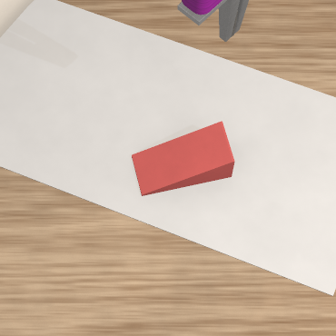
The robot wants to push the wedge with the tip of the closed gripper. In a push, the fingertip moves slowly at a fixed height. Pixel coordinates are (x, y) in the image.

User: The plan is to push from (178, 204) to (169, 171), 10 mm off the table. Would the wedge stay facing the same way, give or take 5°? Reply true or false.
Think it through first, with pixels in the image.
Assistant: In the image, it goes mostly up.
The center of mass is at (194, 158).
The push's line passes left of the center of mass.
Pushing up, left of the center of mass, turns it clockwise.
Answer: false
